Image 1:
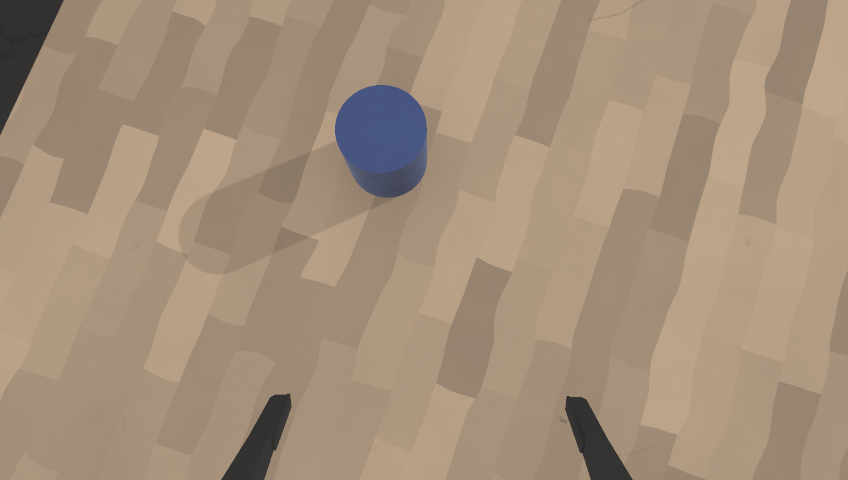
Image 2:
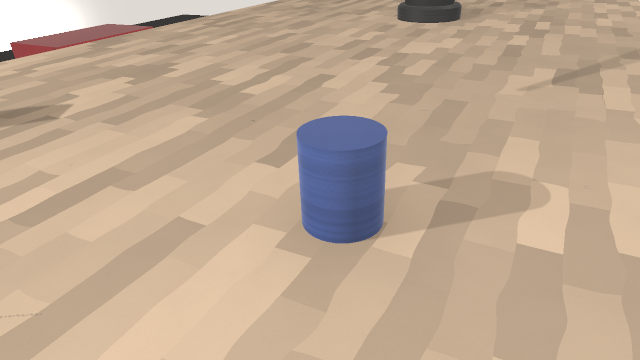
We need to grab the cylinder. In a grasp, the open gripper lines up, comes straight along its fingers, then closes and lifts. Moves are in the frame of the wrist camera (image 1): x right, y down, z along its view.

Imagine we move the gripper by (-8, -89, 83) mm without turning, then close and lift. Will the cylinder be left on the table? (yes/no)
no

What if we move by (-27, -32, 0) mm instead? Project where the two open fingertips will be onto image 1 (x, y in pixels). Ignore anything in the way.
(188, 278) and (462, 280)

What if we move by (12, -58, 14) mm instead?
(343, 186) and (594, 187)

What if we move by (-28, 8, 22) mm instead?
(214, 406) and (453, 408)
